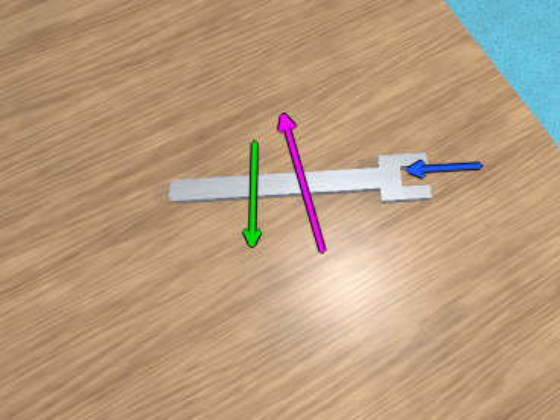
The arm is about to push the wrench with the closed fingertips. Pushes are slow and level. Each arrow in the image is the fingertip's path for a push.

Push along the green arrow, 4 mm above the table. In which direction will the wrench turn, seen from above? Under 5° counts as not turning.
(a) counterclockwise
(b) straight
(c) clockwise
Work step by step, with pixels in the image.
The push goes from [254, 143] to [251, 244].
In the image, it goes mostly down.
The center of mass is at [312, 183].
The push's line passes left of the center of mass.
Pushing down, left of the center of mass, turns it counterclockwise.
Answer: a
